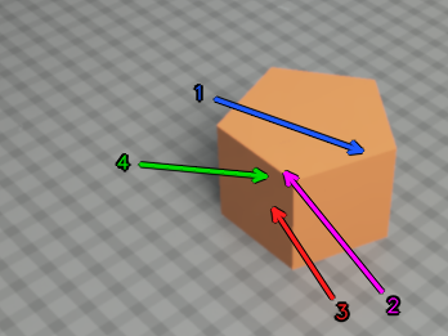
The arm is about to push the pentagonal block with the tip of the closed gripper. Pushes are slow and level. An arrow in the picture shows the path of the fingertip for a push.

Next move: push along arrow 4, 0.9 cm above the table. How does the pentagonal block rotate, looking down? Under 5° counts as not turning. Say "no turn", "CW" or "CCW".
no turn
